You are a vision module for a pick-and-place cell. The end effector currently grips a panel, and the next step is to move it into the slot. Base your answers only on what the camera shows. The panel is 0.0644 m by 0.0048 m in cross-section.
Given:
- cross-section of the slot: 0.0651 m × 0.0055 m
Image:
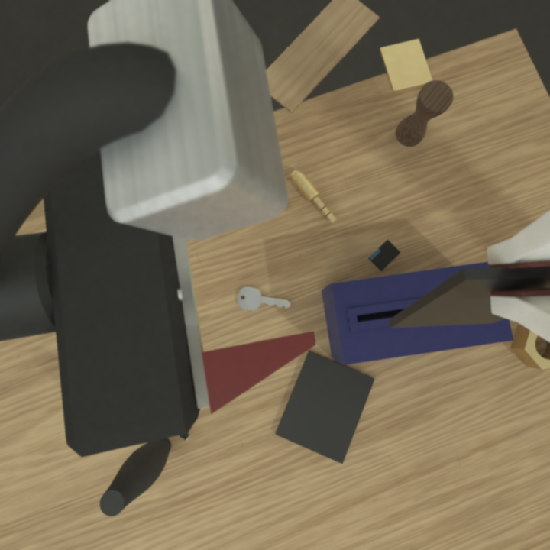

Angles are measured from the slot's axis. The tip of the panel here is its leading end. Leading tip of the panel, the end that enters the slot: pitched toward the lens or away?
Toward the lens
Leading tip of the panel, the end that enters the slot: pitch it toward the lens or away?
Away
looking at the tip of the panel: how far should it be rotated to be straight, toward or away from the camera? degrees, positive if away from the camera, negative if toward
+5°
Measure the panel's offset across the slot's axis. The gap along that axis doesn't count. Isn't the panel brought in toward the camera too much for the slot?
No
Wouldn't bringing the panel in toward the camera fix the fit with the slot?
Yes
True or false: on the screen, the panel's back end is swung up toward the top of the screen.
True
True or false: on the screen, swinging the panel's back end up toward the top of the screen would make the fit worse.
True
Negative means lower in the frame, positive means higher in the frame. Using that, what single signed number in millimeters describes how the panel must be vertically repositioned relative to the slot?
+6.9 mm
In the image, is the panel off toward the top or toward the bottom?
Bottom
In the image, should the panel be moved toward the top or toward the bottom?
Top
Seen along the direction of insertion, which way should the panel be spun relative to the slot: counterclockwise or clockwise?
It should be spun counterclockwise.
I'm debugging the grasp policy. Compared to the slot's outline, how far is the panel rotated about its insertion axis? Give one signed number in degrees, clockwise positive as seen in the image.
5°
